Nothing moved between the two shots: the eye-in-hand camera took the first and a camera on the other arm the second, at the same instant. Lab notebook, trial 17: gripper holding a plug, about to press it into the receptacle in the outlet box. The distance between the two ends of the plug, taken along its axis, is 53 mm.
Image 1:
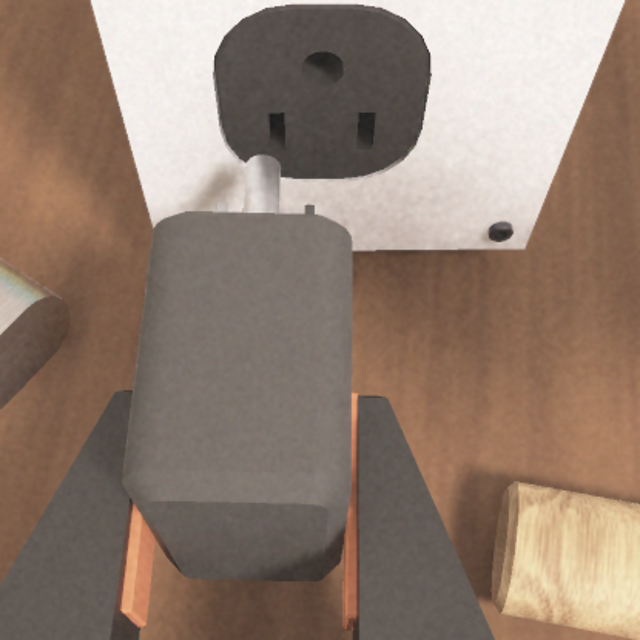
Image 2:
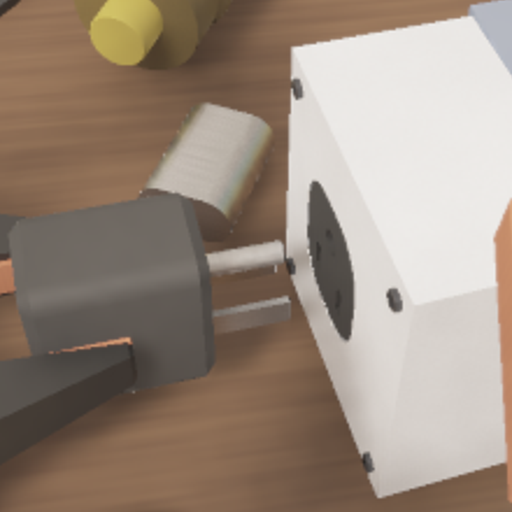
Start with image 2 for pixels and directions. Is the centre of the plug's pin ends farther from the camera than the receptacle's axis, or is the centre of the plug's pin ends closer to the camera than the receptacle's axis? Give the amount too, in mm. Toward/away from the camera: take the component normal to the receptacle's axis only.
12.6 mm farther
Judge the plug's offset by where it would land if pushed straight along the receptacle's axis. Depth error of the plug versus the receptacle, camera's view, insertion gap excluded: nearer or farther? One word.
farther
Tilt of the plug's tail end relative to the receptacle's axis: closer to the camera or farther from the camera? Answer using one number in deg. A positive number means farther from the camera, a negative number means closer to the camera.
1
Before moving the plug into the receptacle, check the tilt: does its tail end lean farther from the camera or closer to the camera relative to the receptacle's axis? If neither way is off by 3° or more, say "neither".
neither
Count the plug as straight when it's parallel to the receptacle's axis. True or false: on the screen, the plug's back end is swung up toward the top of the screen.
True
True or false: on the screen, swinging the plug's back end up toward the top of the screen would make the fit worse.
True
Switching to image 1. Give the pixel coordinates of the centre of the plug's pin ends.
(265, 192)
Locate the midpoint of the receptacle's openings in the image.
(321, 104)
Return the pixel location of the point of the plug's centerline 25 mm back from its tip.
(257, 344)
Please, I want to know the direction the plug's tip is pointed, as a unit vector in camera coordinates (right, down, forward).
[0.02, -0.92, 0.40]
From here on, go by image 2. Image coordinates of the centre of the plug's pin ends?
(283, 269)
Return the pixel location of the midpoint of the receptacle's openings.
(329, 262)
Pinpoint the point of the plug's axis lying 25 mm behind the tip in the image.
(164, 292)
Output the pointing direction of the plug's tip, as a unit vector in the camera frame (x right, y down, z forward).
[0.96, -0.18, 0.20]
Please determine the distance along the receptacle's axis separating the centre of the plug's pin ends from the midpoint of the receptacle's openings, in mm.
7.0
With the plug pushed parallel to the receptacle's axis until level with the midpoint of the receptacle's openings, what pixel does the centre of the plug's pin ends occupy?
(314, 262)
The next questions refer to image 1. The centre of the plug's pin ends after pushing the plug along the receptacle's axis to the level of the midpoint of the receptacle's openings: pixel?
(266, 155)
